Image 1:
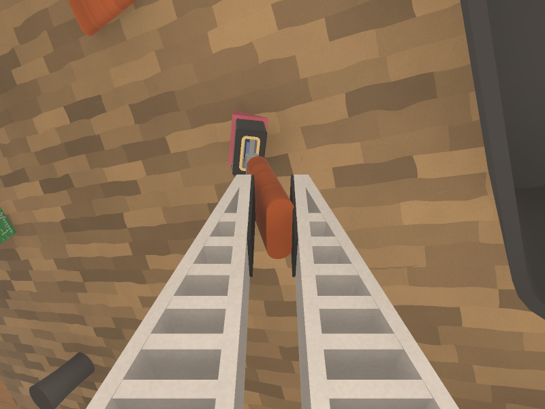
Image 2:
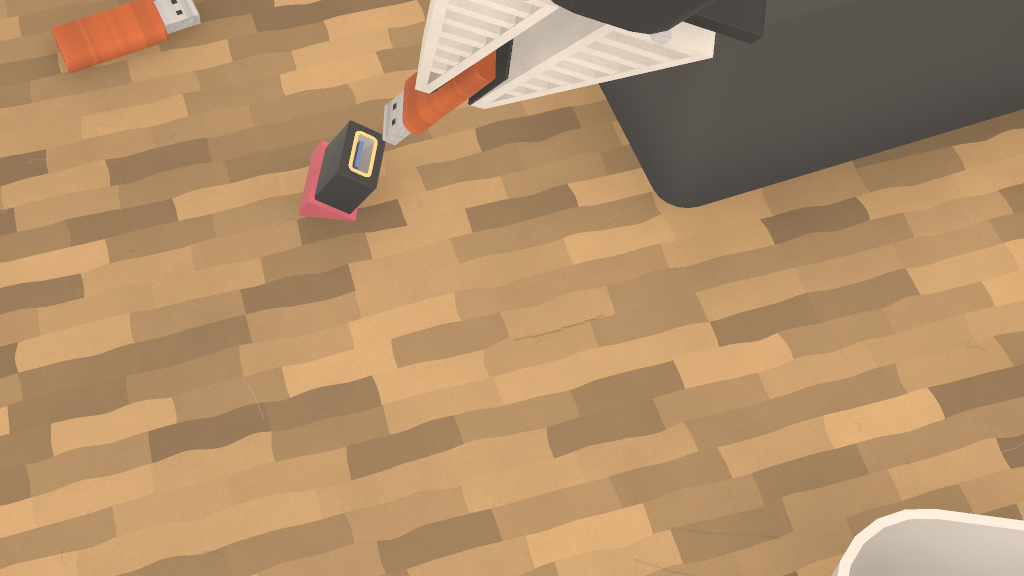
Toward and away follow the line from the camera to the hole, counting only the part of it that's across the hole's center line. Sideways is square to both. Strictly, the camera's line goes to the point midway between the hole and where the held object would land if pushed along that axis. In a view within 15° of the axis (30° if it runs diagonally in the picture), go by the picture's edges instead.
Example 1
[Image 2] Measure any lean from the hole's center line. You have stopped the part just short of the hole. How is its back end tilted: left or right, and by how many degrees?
Right, 6°
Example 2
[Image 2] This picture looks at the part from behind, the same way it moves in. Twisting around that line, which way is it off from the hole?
Counterclockwise.
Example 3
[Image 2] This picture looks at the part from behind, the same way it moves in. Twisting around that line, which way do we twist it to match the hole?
Clockwise.
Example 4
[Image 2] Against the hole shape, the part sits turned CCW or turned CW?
CCW
